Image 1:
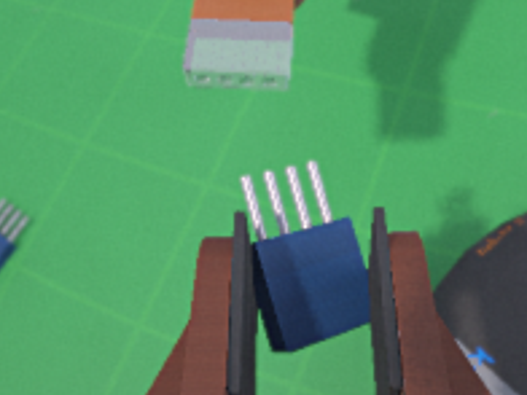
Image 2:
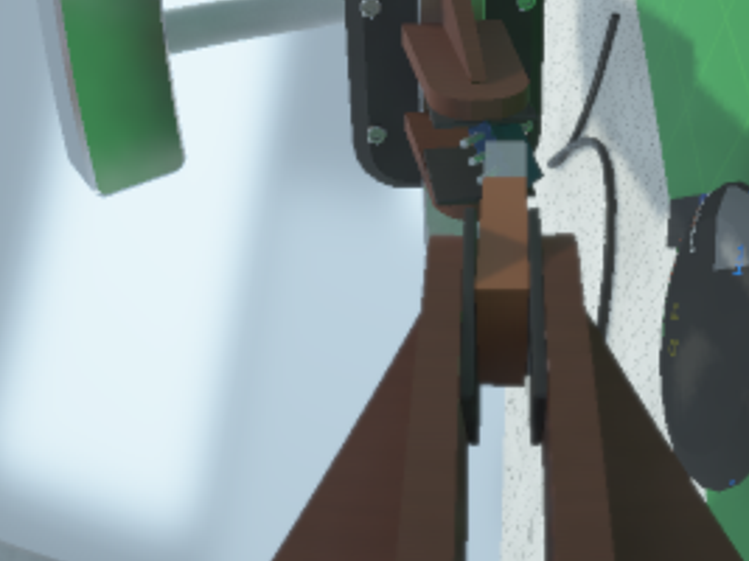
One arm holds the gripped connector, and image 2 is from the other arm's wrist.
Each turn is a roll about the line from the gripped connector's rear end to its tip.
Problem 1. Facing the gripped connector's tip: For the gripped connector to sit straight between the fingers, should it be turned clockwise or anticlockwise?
Clockwise
